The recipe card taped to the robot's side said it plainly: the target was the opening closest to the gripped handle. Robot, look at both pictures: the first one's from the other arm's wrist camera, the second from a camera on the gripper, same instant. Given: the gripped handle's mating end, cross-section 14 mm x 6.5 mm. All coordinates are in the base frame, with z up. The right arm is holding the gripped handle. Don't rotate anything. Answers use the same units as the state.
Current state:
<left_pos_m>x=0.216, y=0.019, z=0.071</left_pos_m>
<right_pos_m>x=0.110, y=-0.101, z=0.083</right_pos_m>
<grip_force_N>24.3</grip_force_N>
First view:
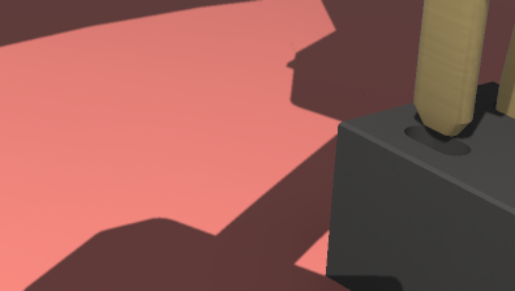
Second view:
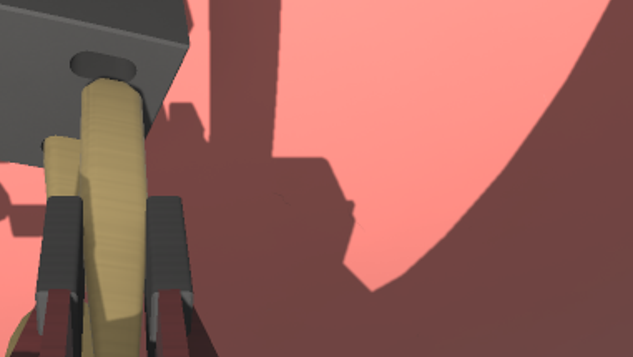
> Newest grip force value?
24.3 N
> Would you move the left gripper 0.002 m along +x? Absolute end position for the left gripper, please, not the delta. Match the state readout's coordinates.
x=0.218, y=0.019, z=0.071
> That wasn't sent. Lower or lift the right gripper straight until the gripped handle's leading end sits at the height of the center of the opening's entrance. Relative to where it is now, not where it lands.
x=0.000, y=0.000, z=-0.001
